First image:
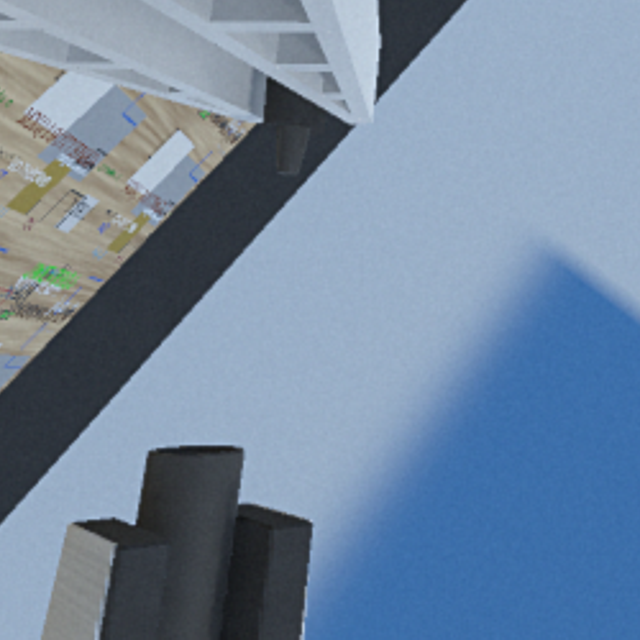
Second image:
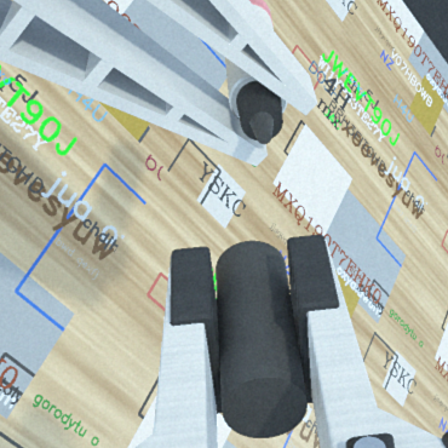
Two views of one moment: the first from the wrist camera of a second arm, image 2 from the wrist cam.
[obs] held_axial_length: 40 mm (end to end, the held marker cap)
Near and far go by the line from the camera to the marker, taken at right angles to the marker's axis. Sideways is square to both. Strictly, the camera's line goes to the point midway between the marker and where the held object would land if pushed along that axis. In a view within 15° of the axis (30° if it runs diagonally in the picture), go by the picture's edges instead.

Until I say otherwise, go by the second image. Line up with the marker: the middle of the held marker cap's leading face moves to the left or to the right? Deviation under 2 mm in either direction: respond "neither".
right
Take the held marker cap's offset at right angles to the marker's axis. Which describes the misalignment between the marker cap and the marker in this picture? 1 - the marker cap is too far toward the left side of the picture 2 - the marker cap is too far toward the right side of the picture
1
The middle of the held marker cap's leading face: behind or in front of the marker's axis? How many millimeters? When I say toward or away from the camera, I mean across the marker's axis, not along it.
behind, 5.3 mm
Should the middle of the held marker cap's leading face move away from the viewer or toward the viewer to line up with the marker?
toward
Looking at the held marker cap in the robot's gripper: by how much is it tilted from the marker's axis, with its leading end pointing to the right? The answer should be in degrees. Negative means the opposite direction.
0
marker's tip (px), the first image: (287, 173)
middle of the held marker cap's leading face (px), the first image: (197, 449)
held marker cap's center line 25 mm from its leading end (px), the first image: (170, 629)
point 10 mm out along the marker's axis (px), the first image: (280, 229)
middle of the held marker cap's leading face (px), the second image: (250, 268)
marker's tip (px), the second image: (264, 138)
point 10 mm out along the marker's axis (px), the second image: (267, 157)
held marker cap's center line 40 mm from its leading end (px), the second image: (264, 408)
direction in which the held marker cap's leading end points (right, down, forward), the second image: [-0.10, -0.55, 0.83]
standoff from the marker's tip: 45.7 mm
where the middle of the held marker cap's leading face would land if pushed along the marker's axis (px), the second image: (239, 159)
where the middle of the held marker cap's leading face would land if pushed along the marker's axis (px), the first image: (239, 172)
